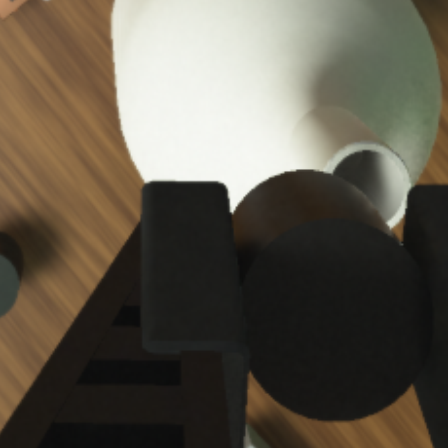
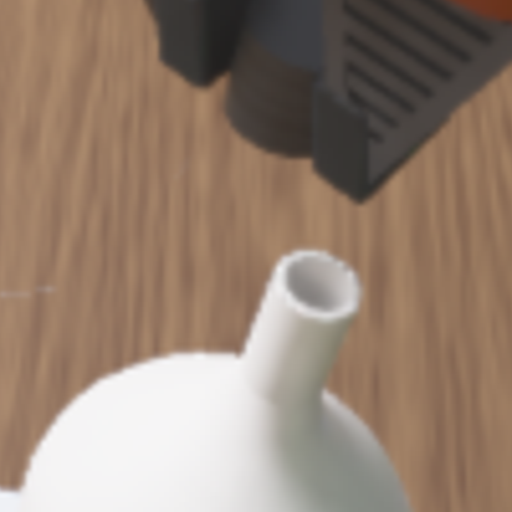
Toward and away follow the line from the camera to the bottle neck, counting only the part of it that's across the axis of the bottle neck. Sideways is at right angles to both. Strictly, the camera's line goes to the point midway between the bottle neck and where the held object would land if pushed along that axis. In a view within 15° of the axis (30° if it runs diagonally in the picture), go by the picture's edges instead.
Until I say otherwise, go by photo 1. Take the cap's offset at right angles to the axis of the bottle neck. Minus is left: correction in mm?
12 mm
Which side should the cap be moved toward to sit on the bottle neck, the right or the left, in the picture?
right
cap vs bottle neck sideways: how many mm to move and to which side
12 mm, right
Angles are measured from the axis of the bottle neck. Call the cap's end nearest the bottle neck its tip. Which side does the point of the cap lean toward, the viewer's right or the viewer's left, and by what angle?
The viewer's right, 2°
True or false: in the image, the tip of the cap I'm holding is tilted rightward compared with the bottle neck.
True
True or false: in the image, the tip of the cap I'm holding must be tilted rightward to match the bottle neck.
False
